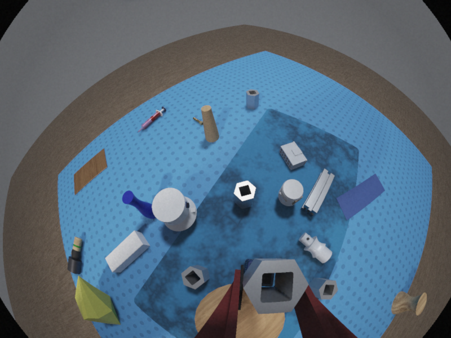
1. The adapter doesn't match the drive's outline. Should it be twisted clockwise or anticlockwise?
clockwise
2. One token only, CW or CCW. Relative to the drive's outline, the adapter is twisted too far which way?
CCW
